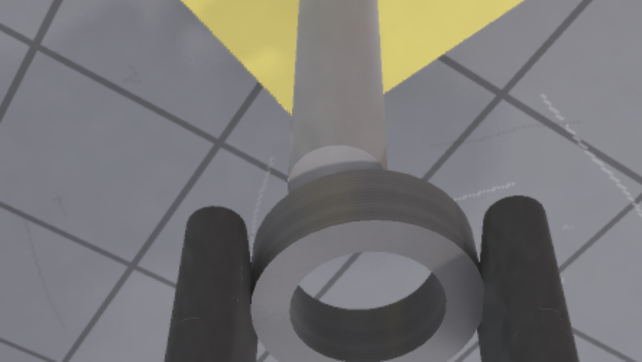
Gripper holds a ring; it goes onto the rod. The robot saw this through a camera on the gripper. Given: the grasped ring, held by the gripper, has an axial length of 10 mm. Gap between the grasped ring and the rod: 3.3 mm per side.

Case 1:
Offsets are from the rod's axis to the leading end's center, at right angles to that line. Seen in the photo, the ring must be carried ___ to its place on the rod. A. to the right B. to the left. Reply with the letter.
B

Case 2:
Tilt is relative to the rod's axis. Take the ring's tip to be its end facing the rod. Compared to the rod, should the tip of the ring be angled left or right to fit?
Right.

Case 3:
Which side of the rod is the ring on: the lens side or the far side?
the far side

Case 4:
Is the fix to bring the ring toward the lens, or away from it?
Toward the lens, 10.0 mm.
